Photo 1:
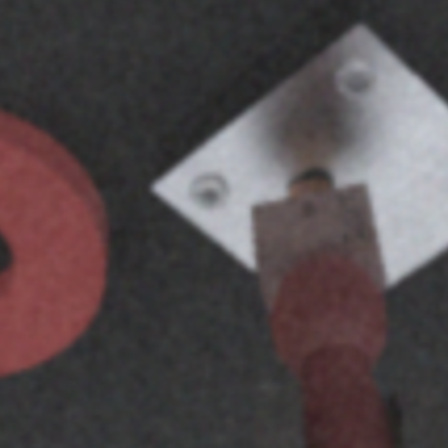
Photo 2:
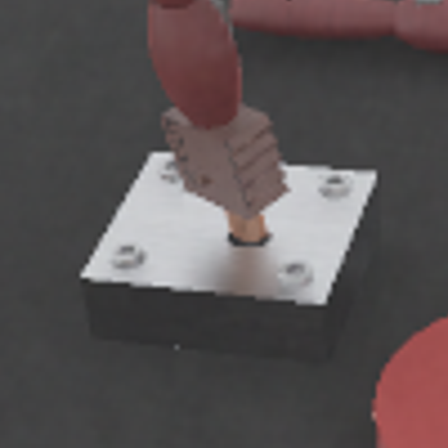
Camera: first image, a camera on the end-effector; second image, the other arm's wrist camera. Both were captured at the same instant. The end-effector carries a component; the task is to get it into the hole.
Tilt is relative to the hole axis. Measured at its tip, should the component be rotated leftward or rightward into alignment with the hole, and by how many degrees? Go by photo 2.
Leftward, 9.2°
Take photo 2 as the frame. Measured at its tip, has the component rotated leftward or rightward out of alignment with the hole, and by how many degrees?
Rightward, 9.2°
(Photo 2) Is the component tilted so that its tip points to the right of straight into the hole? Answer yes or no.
yes
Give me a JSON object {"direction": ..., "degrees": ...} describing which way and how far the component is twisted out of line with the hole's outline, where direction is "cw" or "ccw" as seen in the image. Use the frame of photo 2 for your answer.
{"direction": "cw", "degrees": 31.6}
